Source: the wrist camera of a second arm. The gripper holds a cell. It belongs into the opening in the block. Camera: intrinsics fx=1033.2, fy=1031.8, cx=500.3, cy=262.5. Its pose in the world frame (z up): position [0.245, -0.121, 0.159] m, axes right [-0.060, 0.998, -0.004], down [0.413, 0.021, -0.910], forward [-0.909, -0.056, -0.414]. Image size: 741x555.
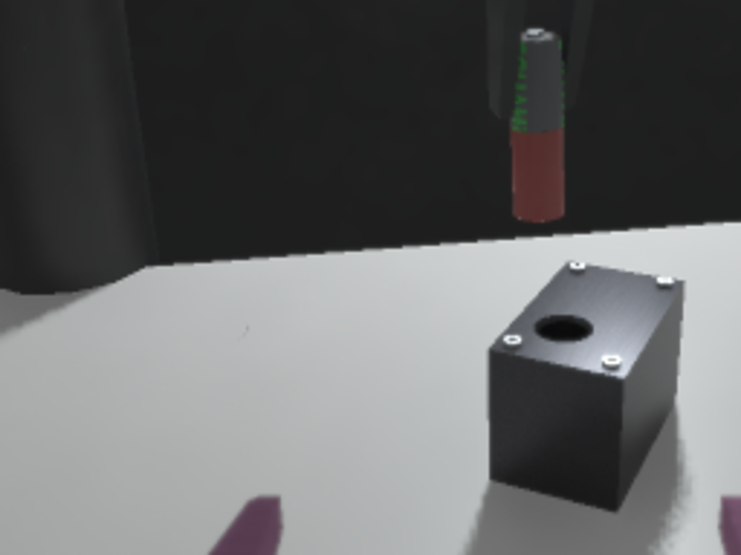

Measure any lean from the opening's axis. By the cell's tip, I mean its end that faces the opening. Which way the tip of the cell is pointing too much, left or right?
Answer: It points too much to the right.
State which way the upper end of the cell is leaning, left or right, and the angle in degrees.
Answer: Left, 2 degrees
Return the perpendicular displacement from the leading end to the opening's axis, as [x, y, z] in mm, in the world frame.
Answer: [-3.0, 7.8, 0.0]
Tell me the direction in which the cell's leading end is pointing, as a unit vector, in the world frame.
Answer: [0.06, 0.03, -1.00]
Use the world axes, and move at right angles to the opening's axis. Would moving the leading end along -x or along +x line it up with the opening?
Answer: -x
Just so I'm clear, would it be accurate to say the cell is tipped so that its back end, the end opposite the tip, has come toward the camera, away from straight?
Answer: No
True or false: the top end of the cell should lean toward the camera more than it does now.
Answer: True
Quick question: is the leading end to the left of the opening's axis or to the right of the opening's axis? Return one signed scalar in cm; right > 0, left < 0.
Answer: -0.78
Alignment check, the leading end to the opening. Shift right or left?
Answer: Right
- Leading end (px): (538, 214)
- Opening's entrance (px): (563, 328)
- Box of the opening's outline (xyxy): [538, 316, 588, 340]
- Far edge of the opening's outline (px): (563, 316)
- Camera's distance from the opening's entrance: 31.2 cm
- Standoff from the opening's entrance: 3.78 cm
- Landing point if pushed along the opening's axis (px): (537, 332)
